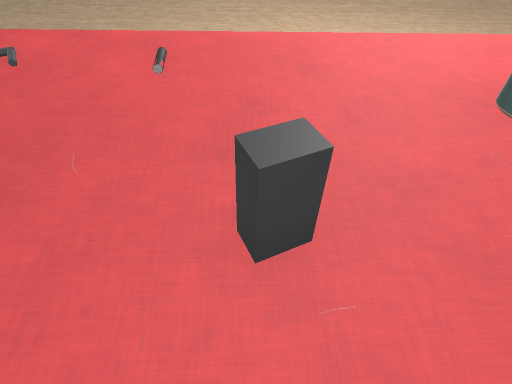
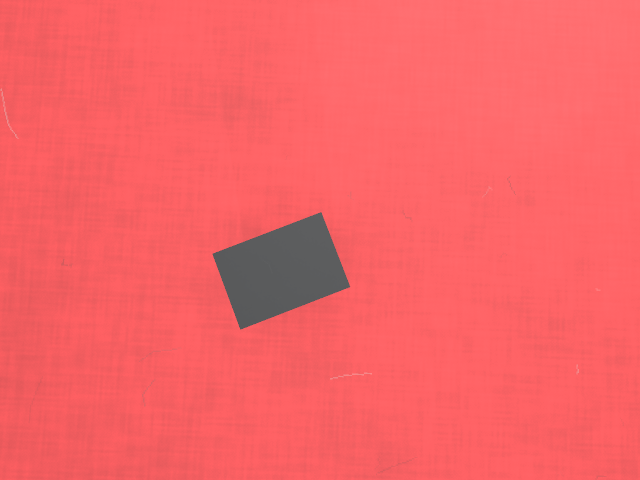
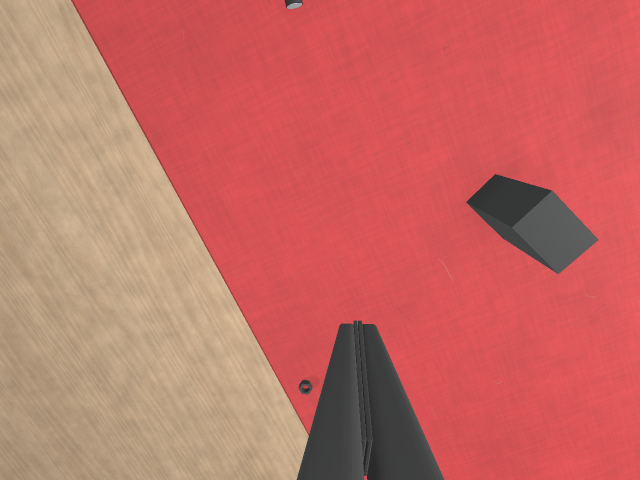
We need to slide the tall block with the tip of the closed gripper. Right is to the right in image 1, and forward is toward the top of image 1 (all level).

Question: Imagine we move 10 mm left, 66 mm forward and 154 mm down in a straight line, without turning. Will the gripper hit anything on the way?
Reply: No
